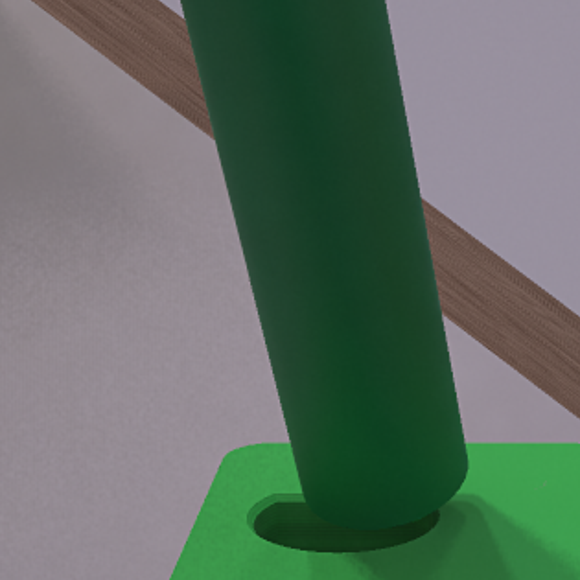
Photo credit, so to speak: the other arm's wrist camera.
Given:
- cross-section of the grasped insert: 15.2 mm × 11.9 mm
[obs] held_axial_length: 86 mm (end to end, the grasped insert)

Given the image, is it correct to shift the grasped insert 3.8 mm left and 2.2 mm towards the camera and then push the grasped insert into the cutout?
No. Tilt the grasped insert's tail end 10.0° right and 17.7° away from the camera, pivoting on its leading end. Then make that move, and guide it straight in.
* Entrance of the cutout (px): [343, 514]
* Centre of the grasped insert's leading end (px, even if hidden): [386, 477]
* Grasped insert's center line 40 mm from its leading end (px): [297, 64]
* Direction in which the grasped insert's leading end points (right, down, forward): [0.16, 0.89, 0.43]
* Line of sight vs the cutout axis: 69.0°
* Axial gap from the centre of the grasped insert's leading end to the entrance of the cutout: 2.5 mm
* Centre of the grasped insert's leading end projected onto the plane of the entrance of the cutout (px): [386, 504]
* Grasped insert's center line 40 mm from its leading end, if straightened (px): [384, 31]
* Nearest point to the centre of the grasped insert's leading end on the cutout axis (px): [343, 487]
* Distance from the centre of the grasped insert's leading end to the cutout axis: 4.5 mm
